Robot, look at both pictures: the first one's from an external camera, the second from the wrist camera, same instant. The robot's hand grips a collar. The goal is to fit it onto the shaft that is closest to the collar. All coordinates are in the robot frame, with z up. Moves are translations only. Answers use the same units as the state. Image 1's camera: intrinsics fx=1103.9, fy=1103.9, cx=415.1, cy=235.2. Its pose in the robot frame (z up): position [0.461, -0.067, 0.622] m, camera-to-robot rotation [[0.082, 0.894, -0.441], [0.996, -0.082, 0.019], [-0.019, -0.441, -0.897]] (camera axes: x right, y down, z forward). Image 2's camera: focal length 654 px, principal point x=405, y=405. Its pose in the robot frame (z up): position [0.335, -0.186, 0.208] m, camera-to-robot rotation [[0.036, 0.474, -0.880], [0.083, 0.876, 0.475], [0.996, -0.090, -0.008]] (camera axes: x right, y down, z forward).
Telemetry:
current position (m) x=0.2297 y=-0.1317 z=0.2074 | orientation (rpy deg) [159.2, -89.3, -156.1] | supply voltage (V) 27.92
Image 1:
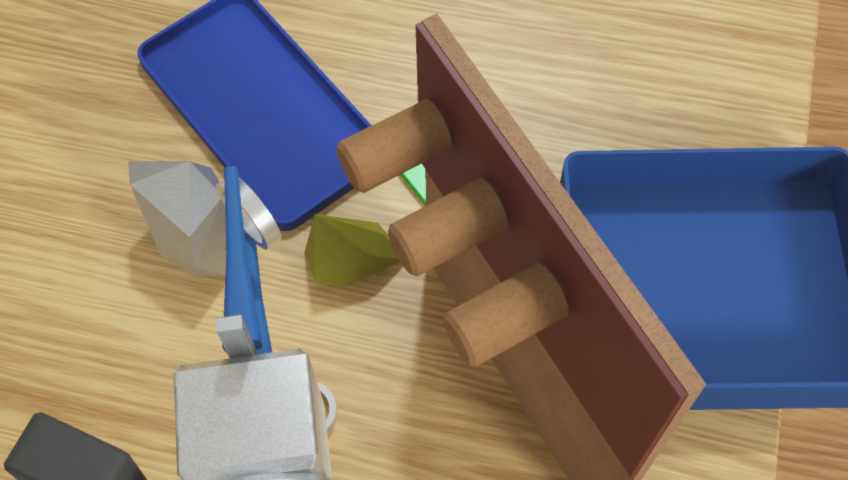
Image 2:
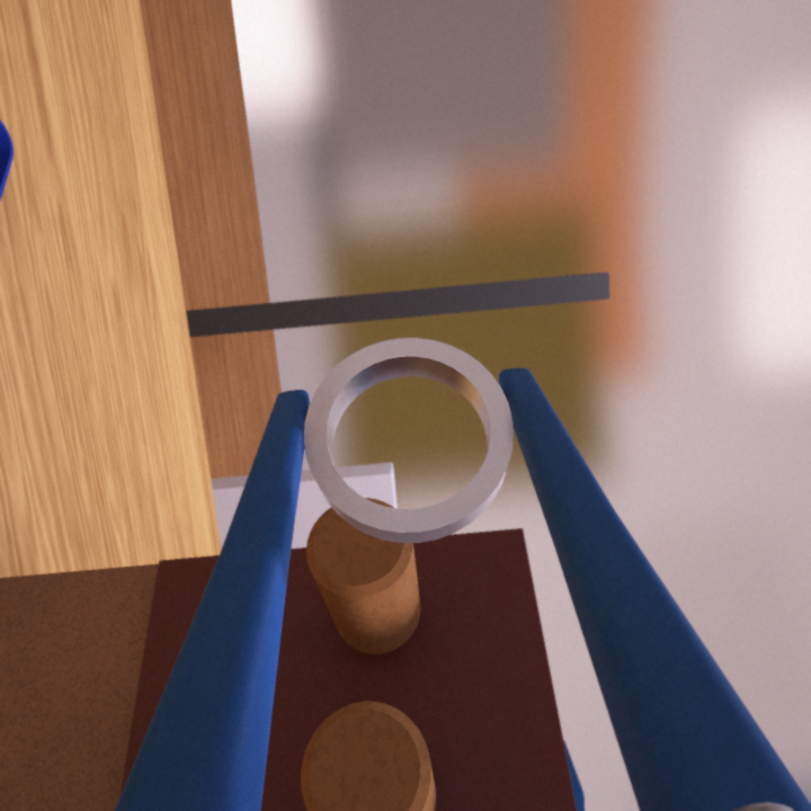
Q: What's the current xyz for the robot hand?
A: x=0.2297 y=-0.1317 z=0.2074
